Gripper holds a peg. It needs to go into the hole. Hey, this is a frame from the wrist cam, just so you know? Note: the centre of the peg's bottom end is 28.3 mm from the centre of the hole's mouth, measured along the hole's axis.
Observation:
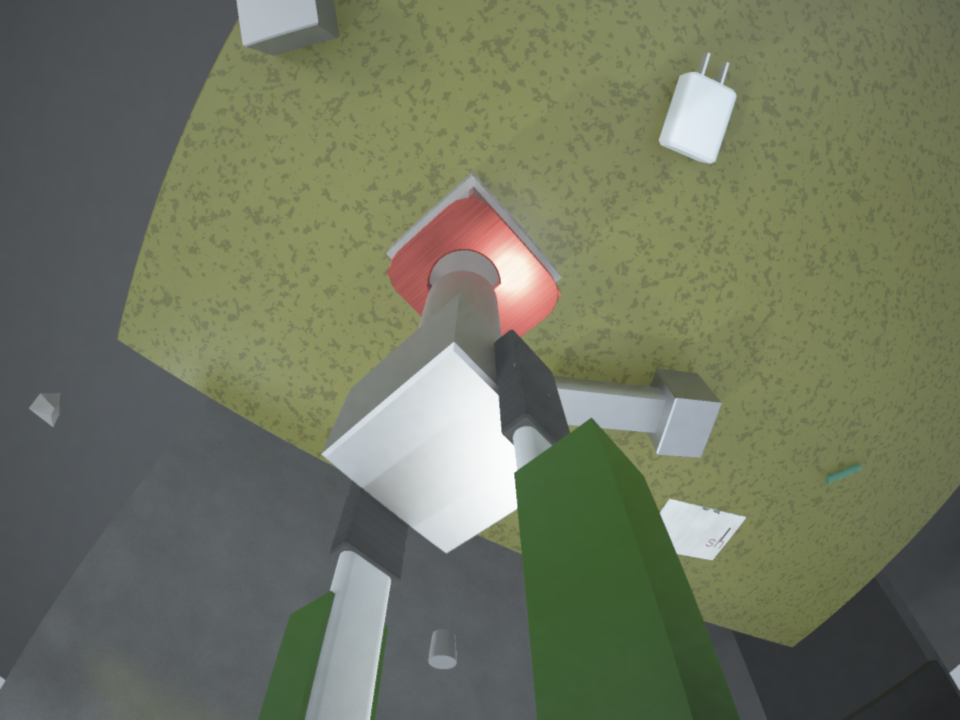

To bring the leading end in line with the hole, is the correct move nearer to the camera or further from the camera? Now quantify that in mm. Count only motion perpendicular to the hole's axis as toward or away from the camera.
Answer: 0.1 mm further

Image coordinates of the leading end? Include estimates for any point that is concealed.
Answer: x=462, y=304

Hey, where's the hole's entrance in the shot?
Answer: x=464, y=285

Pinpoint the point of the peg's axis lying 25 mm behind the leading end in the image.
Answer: x=460, y=326

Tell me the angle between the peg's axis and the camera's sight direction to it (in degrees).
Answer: 18.7

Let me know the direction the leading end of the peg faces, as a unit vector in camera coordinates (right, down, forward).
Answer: [0.00, -0.42, 0.91]

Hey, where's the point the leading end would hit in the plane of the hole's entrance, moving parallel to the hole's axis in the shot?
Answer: x=464, y=284

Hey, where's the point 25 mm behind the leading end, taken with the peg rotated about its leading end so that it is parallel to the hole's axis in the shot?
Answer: x=460, y=326
